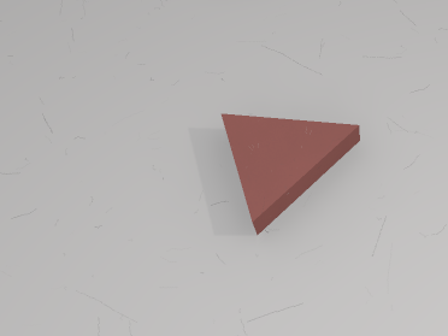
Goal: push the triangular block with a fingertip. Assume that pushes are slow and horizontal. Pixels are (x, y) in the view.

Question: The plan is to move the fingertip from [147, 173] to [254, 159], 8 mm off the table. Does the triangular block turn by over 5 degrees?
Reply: No
